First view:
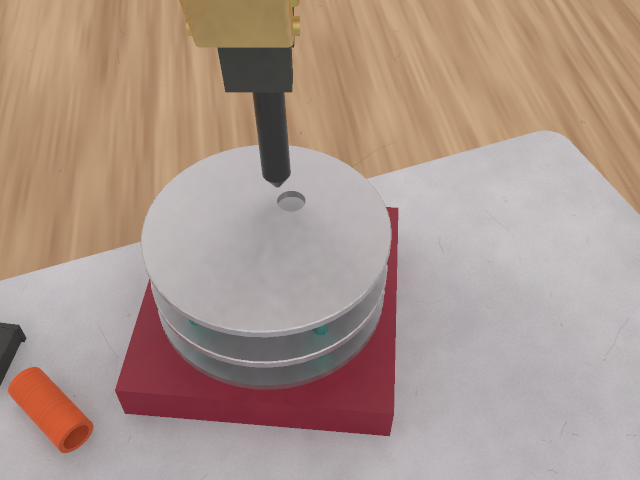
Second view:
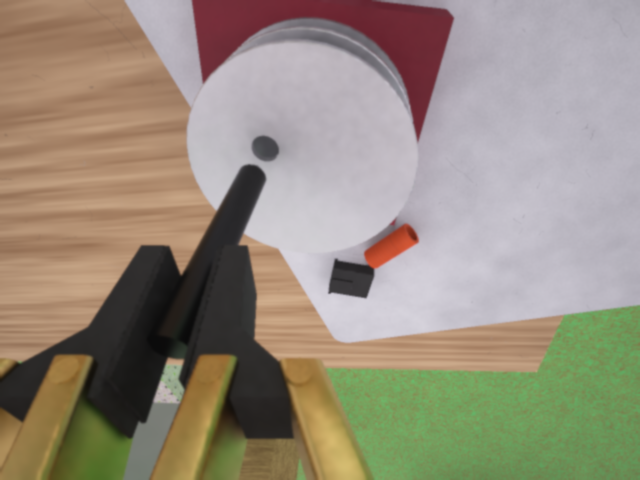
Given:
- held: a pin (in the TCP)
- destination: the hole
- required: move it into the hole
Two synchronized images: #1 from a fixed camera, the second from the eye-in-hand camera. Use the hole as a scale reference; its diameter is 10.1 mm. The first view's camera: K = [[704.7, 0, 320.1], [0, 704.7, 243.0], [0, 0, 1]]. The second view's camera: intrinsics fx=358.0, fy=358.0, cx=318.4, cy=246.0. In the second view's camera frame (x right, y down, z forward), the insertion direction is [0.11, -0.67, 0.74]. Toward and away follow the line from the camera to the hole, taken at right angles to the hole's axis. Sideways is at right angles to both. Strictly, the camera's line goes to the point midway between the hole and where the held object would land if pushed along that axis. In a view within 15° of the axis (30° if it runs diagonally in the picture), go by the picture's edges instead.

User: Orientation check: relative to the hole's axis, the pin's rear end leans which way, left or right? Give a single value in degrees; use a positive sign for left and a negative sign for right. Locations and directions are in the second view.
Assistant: 1
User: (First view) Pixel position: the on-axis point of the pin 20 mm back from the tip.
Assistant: [273, 140]
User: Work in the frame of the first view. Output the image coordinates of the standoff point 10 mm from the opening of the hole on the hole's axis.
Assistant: [290, 180]
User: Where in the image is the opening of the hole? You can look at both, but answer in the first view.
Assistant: [291, 201]
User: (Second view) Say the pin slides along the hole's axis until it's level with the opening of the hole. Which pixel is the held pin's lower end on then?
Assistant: [260, 160]
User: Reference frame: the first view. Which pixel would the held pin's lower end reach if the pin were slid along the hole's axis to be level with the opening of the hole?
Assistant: [278, 196]
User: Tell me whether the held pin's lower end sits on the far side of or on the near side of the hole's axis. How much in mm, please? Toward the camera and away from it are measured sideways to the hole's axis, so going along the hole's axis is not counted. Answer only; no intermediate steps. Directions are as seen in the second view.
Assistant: 5 mm to the far side
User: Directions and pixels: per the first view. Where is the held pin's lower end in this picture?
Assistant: [277, 185]
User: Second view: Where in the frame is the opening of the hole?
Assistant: [265, 148]
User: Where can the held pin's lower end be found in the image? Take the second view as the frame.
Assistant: [256, 167]
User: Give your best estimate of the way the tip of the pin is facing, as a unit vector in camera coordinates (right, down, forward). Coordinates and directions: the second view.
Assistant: [0.14, -0.69, 0.71]
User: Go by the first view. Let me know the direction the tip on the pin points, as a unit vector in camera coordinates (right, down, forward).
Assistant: [0.03, 0.67, 0.74]
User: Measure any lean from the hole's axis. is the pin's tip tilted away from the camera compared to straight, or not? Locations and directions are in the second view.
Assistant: no
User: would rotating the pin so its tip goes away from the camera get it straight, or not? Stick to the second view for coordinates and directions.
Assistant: yes
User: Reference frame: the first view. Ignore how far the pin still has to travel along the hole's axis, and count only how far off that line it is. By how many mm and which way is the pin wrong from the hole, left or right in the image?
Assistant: 4 mm left
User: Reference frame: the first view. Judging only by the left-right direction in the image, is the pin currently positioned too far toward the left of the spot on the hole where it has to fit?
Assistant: Yes
